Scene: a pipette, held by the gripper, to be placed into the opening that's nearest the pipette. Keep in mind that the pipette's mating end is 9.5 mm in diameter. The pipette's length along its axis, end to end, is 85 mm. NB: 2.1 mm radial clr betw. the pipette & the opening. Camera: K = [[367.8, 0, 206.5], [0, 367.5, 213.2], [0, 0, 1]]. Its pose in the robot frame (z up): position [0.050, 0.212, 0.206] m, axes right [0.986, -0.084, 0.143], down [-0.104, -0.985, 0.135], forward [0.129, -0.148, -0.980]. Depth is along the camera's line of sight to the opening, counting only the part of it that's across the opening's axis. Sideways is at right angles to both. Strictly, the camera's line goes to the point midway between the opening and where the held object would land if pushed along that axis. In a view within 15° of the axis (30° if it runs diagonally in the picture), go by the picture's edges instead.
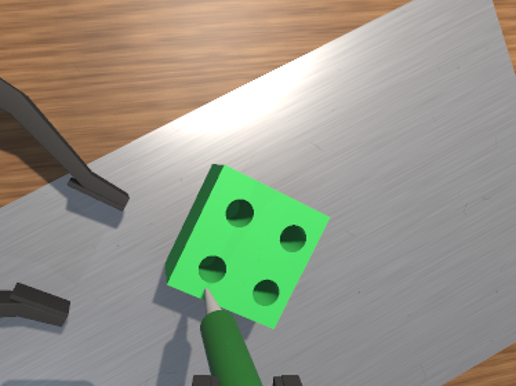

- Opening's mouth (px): (212, 269)
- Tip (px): (206, 289)
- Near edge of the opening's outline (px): (206, 257)
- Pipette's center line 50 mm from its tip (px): (228, 357)
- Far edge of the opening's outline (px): (218, 281)
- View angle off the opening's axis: 19°
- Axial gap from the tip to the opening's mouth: 0.3 mm
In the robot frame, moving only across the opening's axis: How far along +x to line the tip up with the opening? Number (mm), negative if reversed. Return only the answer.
3.9
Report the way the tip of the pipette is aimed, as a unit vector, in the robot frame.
[0.00, 0.15, -0.99]
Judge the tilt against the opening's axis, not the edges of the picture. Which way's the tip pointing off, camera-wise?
Toward the camera.
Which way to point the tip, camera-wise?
Away from the camera.
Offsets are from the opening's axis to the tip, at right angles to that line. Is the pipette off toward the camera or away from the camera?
away from the camera
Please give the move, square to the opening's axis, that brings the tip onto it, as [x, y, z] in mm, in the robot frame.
[3.9, 9.6, 0.0]
